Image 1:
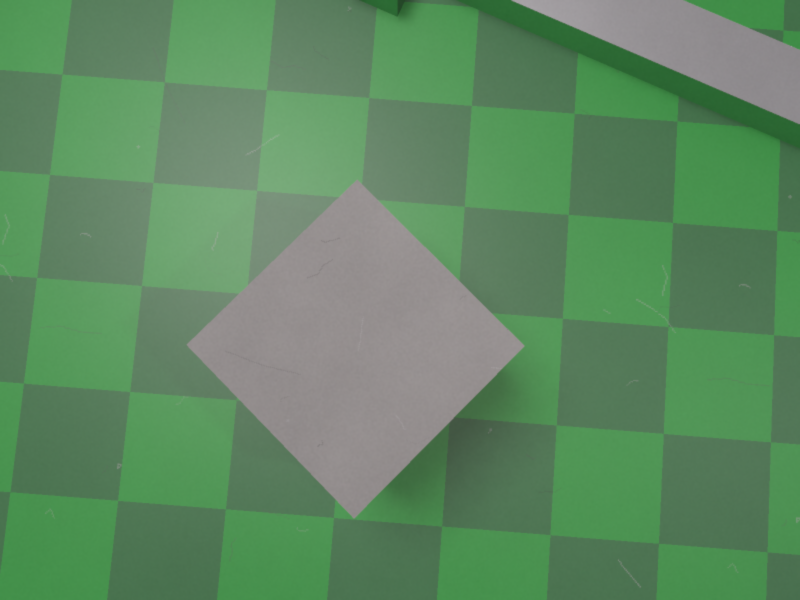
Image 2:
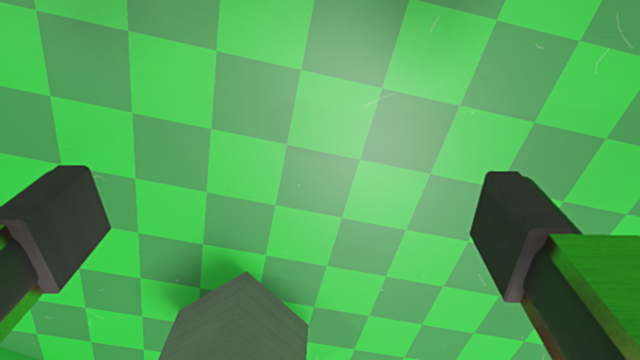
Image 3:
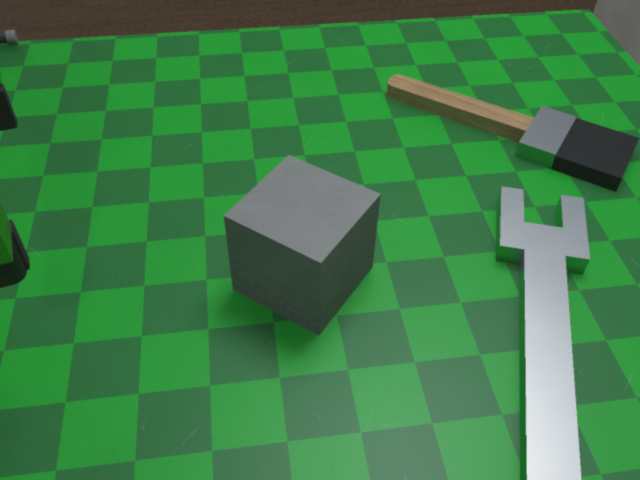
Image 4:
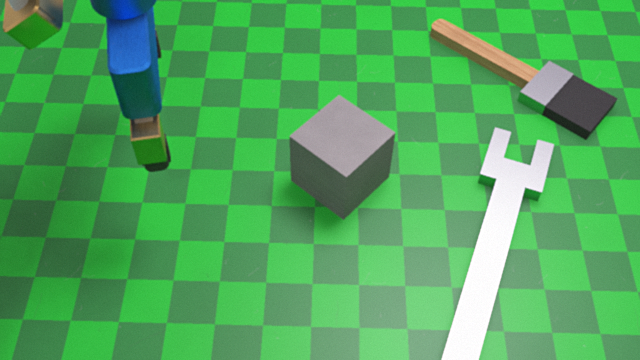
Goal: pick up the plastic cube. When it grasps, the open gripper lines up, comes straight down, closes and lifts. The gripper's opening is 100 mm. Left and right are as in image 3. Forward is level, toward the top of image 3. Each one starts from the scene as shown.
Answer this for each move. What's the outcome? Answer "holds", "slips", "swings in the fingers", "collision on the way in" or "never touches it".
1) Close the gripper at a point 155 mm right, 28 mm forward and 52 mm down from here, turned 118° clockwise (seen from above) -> holds
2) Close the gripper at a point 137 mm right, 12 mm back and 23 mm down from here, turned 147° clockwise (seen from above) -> holds
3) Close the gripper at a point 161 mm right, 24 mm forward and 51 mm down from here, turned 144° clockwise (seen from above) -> holds
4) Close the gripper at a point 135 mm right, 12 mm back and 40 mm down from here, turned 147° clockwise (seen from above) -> holds
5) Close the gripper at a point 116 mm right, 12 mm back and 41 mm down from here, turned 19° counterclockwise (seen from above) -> slips
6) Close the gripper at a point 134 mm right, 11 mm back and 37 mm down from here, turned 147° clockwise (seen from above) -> holds
